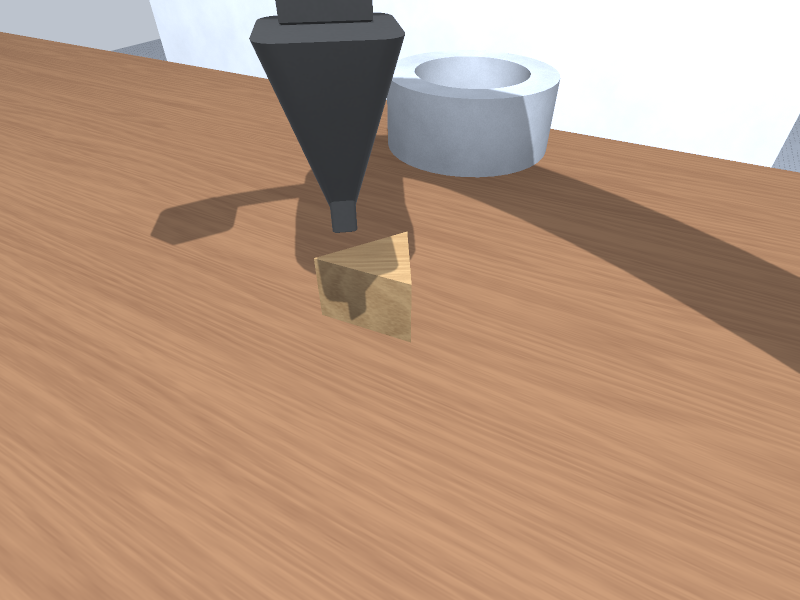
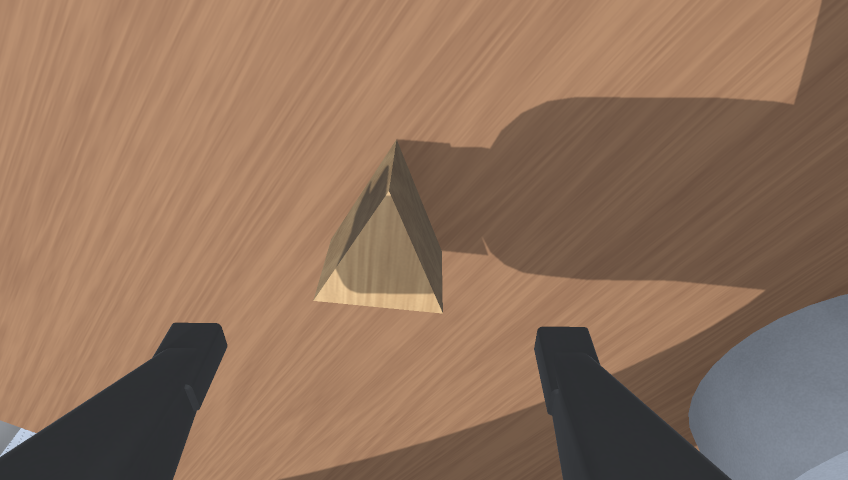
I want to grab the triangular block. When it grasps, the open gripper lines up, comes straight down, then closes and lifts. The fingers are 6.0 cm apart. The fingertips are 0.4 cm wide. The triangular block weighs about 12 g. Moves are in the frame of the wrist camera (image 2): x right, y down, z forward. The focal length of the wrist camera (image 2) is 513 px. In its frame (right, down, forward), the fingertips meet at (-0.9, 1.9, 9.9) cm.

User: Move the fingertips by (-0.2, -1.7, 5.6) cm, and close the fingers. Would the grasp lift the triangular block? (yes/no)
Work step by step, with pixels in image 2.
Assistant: Open fingertips: (289, 243) and (487, 245)
Their height above the table: 0.9 cm
Way in: clear.
The fingers overlap it by 2.1 cm from their tips.
Width at the pads: 3.2 cm
Once gripped, the pads press on it about 15° from head-on.
Weight: about 12 g
Center of mass: (386, 240), 0.6 cm horizontally from the middle of where it's gripped
The pads can hold that.
Answer: yes

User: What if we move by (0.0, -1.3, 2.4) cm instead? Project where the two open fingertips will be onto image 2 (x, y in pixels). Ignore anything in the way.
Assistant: (263, 261) and (513, 263)

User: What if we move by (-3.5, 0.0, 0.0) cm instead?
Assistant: (45, 334) and (353, 337)

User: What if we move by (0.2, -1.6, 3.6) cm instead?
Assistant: (284, 248) and (511, 250)
